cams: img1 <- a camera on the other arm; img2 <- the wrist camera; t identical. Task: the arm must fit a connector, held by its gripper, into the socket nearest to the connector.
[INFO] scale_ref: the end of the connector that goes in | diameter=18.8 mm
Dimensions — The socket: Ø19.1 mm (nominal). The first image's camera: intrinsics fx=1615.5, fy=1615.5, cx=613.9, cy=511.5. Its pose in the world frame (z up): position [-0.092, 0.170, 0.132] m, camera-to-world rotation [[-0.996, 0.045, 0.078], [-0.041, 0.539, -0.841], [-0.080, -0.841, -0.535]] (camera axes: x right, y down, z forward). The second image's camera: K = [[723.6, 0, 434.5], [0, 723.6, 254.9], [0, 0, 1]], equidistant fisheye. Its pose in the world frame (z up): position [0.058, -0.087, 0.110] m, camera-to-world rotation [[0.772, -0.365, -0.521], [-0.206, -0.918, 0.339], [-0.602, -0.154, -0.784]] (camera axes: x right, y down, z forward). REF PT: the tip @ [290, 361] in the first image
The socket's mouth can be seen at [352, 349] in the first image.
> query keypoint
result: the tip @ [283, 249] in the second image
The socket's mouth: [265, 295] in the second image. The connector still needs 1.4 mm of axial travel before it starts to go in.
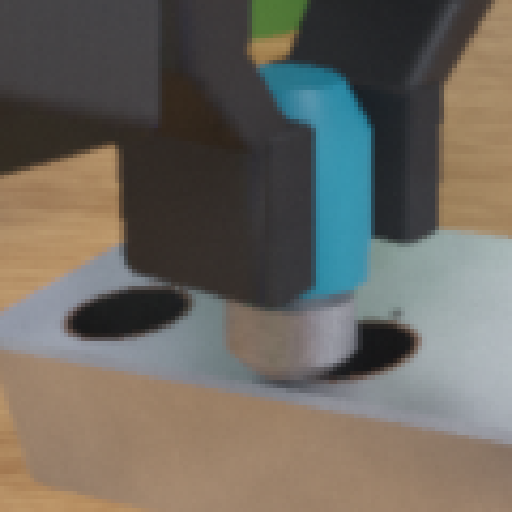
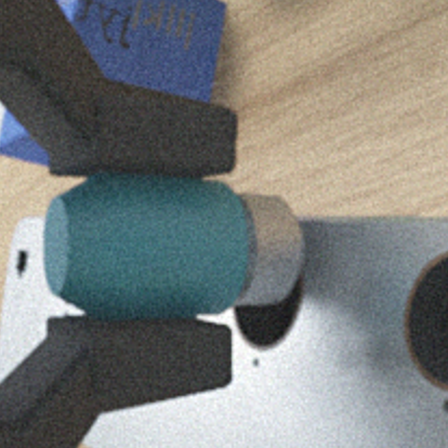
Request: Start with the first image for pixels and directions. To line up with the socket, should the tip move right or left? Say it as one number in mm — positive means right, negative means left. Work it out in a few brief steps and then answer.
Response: Tip at [290, 361], socket at [352, 349]
Gap along the axis ≈ 1.4 mm
Pushed straight in, it lands at [292, 369]
Its miss has a component of 62.1 px left
Scale that way ≈ 6.85 px/mm
Offset = 62.1 / 6.85 = 9.1 mm
Answer: 9.1

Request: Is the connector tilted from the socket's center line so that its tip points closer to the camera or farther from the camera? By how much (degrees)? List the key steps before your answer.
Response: If it were straight, the connector would be seen about 65° from end-on
It's seen about 67° from end-on
Its rear end leans 67 - 65 = 2° farther from the camera, so its tip points closer to the camera
Answer: closer, 2°

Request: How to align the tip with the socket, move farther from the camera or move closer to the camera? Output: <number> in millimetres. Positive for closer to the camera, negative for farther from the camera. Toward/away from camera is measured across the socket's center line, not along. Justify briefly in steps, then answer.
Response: The first image: tip at [290, 361], socket at [352, 349]
The second image: tip at [283, 249], socket at [265, 295]
Let g be the gap along the axis, d the offset away from the first image's camera, and s the offset to the right in the first image
s ≈ -9.1 mm
In the first image it looks -0.2 mm out along the axis: 0.9 g + 0.43 d + 0.01 s = -0.2
In the second image it looks -1.9 mm out along the axis: 0.78 g - 0.41 d + 0.48 s = -1.9
Solving: g = 1.4 mm, d = -3.3 mm
Answer: -3.3
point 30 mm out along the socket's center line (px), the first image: [316, 156]
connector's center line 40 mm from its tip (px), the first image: [288, 86]
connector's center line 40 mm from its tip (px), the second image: [62, 246]
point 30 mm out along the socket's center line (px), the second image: [119, 271]
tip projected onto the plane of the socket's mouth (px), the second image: [289, 250]

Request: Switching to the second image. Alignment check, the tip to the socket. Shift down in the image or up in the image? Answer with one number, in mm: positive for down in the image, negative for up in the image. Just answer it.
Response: 8.6
